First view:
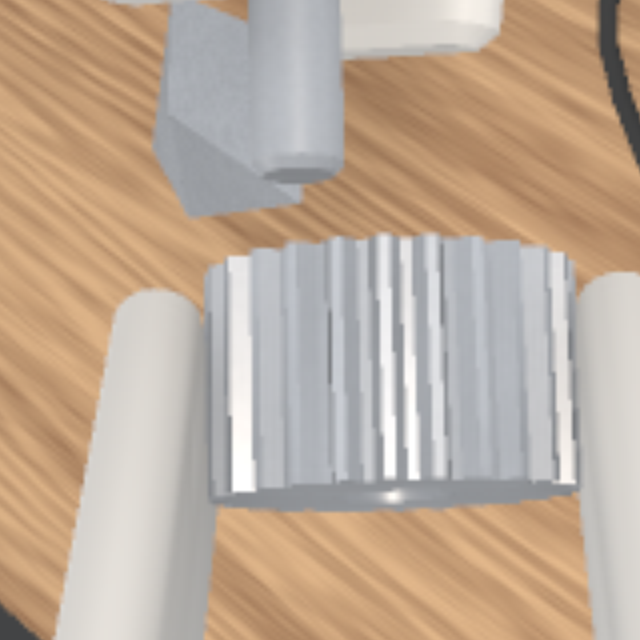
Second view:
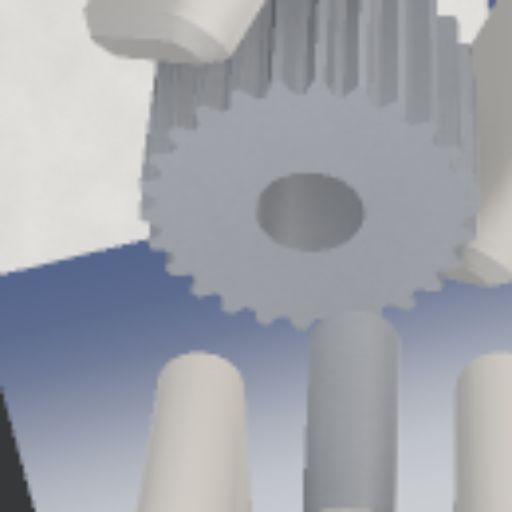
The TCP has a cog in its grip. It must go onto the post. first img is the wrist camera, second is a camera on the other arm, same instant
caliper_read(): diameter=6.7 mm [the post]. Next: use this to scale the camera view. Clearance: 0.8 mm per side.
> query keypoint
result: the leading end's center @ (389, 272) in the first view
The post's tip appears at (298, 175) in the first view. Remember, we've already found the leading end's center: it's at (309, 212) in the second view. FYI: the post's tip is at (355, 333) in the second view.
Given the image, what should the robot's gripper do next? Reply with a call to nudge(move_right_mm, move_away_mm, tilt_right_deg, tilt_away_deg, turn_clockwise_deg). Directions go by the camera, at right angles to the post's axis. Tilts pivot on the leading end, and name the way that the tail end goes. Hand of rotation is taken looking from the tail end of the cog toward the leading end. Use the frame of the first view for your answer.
nudge(-6.3, 1.5, 0, 0, 0)
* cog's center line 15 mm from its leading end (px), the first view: (396, 487)
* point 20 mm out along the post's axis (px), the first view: (304, 456)
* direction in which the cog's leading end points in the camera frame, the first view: [-0.04, -0.98, 0.22]
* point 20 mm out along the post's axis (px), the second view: (359, 156)
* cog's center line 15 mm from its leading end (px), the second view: (315, 85)
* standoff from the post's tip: 7.5 mm
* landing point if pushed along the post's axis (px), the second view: (306, 283)
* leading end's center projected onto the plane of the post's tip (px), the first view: (386, 168)
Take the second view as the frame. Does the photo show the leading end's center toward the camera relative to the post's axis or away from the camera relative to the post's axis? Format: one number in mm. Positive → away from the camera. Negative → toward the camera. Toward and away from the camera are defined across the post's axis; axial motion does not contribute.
-5.2
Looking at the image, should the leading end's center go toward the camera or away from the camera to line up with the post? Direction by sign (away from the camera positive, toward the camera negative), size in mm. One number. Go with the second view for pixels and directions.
5.2
